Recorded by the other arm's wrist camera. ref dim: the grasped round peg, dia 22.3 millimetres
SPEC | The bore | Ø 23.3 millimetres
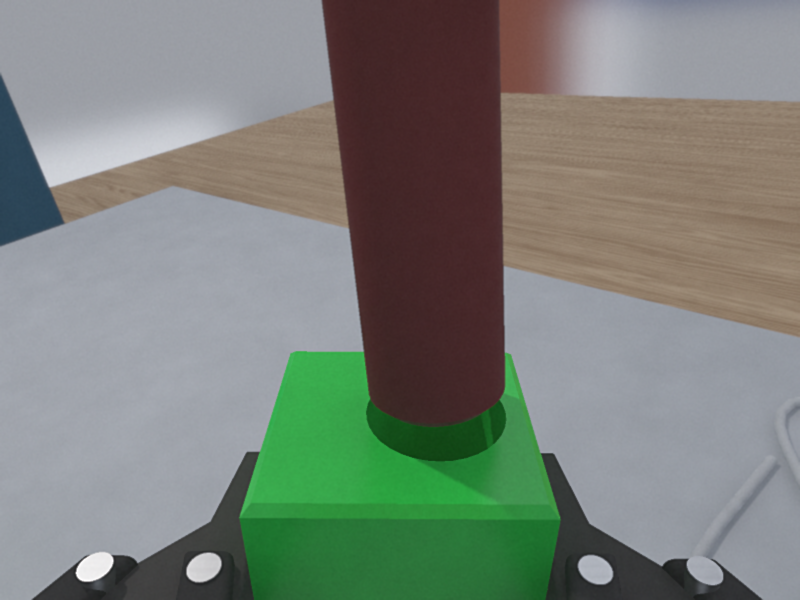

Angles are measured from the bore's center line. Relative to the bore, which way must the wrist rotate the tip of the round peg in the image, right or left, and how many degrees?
Left, 5 degrees
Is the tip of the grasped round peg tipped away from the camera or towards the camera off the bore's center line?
towards
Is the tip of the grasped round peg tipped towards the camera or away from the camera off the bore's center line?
towards
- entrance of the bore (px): [435, 411]
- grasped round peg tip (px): [437, 394]
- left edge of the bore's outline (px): [366, 407]
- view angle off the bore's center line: 51 degrees
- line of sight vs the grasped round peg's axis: 58 degrees
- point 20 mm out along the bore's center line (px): [440, 306]
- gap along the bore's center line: 4 mm
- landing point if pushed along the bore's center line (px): [436, 411]
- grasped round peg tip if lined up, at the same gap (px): [436, 394]
